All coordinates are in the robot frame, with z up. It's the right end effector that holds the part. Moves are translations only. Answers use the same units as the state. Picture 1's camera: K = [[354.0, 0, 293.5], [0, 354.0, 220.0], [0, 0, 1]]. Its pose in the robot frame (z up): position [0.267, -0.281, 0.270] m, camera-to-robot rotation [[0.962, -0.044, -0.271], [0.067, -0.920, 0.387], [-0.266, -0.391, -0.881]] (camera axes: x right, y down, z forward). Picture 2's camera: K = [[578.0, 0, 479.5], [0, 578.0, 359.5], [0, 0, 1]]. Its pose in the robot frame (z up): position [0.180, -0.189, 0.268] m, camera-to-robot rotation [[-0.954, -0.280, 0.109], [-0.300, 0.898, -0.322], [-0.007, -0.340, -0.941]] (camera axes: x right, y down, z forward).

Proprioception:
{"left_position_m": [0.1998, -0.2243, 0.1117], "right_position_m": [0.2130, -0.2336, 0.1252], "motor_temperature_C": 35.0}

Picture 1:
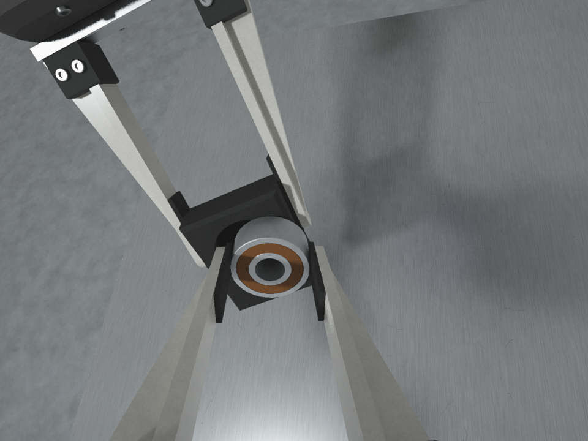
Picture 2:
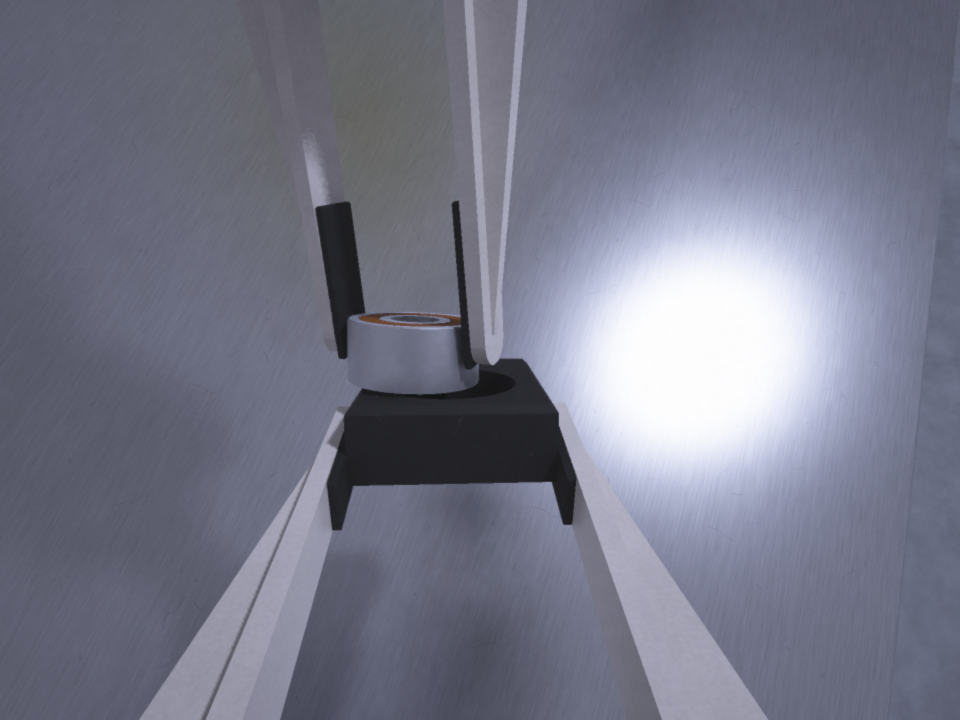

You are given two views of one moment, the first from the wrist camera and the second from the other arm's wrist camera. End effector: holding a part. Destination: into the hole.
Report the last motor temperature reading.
35.0 C

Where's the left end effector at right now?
[0.1998, -0.2243, 0.1117]

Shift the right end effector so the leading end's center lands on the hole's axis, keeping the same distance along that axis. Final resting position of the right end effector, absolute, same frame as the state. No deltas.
[0.2037, -0.2361, 0.1258]
